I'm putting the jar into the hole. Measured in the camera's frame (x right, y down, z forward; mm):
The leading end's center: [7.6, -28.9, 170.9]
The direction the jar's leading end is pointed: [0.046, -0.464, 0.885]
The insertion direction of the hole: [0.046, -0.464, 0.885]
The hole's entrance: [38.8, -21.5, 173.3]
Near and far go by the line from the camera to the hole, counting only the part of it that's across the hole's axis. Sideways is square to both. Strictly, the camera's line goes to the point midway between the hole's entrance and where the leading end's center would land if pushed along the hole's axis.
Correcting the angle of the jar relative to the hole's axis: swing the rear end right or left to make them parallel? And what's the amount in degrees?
0°

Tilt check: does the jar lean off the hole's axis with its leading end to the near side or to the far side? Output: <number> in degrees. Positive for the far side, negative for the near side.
0

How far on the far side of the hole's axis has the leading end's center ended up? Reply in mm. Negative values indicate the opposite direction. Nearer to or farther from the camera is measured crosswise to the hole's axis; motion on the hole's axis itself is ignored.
-15.7

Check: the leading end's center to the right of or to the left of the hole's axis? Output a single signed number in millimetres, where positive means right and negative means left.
-28.1
